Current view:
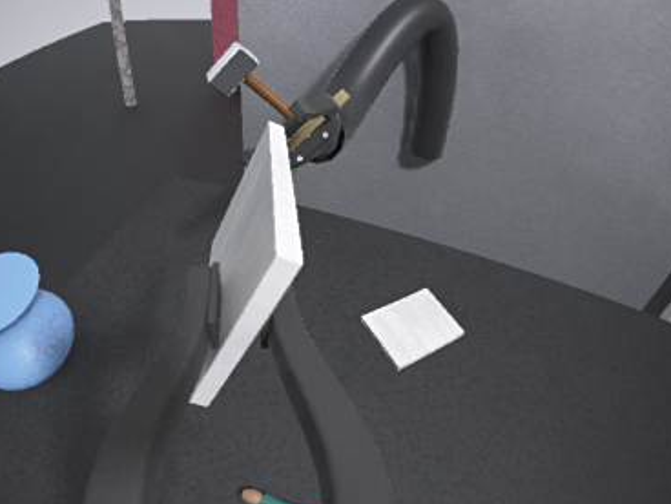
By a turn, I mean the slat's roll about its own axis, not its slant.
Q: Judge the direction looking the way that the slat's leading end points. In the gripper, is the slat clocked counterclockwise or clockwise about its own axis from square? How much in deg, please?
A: 24° clockwise
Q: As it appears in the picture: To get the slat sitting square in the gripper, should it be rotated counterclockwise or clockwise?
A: Counterclockwise
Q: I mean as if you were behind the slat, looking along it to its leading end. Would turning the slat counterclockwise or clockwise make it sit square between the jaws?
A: Counterclockwise
